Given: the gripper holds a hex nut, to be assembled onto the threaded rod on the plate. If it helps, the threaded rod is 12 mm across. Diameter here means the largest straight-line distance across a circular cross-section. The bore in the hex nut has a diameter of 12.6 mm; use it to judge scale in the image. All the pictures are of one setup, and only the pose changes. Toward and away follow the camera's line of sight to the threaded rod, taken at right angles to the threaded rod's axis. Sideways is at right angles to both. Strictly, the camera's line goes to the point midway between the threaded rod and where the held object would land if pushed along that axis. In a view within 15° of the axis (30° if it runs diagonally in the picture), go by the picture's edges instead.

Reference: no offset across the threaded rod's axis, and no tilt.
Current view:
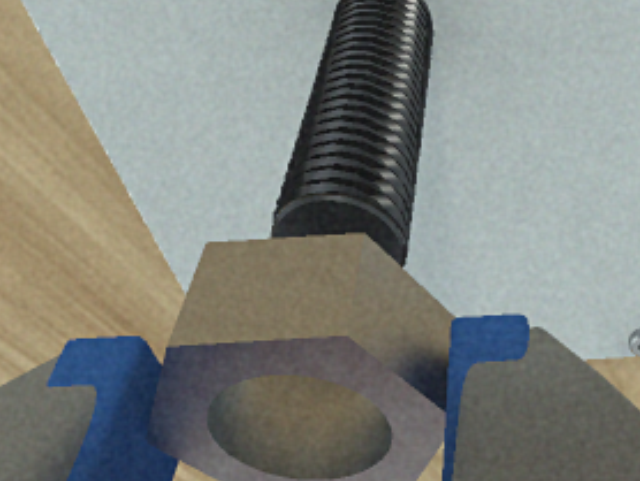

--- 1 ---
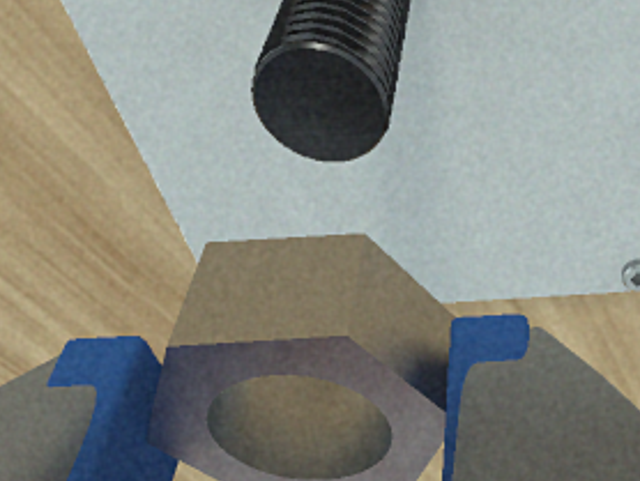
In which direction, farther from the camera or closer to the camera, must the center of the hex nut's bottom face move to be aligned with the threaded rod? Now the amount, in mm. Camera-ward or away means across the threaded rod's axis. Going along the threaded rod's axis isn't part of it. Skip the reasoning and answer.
7.6 mm closer

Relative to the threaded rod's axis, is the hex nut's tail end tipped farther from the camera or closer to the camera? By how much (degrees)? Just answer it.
0 degrees

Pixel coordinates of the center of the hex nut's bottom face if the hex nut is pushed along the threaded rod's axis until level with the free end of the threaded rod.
[351, 189]

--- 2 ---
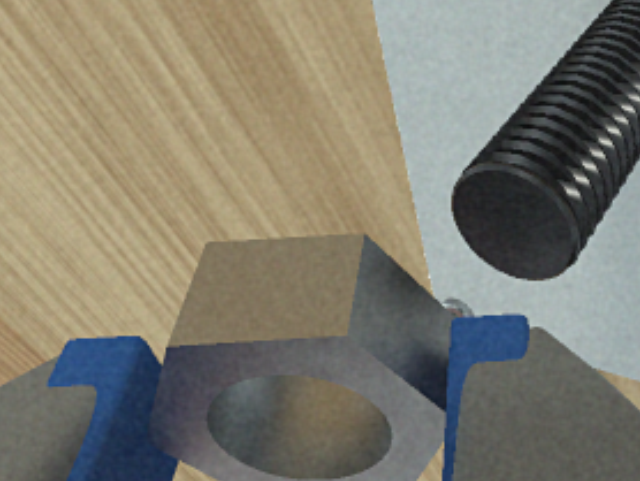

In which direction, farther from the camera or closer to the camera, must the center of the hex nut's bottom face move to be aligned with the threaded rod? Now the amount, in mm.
9.7 mm closer

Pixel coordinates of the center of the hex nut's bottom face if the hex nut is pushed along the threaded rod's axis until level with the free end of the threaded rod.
[403, 236]

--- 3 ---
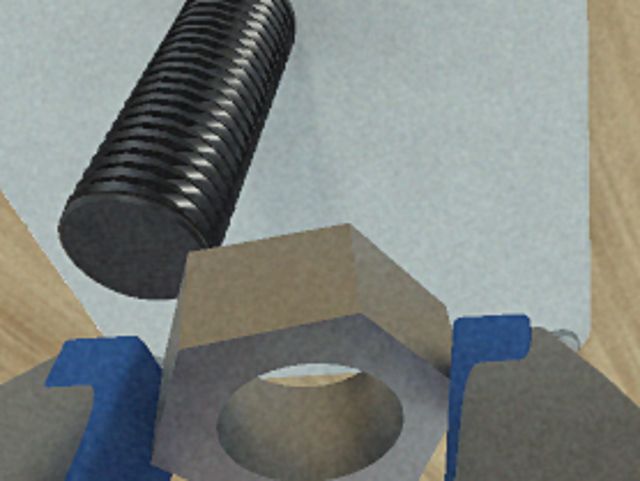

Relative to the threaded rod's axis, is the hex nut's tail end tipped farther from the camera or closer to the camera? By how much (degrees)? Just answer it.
8 degrees closer

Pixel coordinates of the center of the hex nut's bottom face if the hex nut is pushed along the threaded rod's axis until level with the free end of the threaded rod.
[322, 268]

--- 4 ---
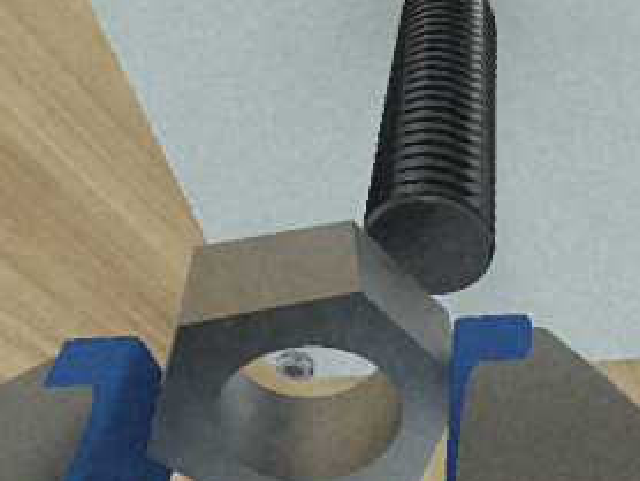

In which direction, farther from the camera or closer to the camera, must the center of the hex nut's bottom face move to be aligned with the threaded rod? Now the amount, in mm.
2.9 mm closer

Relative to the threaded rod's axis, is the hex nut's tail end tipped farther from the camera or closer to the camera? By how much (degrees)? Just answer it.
13 degrees closer

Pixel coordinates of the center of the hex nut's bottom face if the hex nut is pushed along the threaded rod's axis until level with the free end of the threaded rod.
[327, 257]
